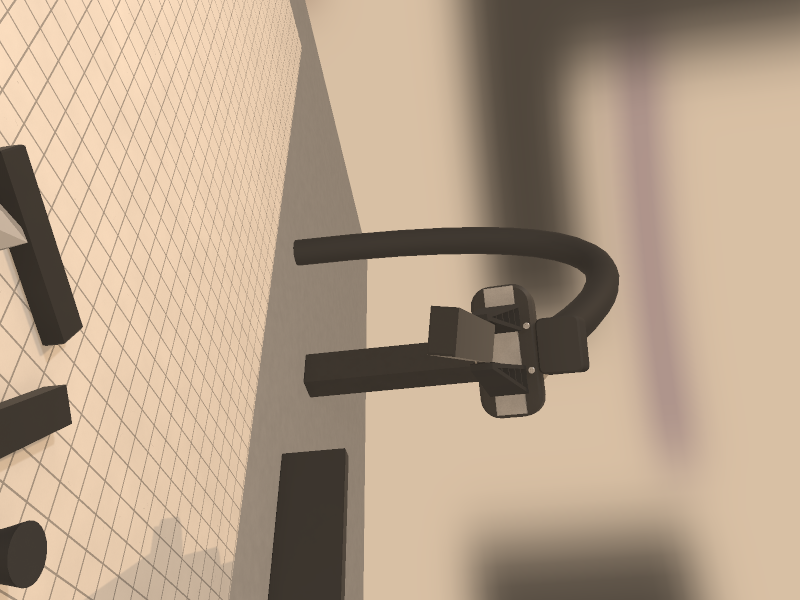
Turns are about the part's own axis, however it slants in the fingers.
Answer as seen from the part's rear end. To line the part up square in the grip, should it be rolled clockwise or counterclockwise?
clockwise
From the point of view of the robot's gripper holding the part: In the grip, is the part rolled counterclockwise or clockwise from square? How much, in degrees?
10.6 degrees counterclockwise
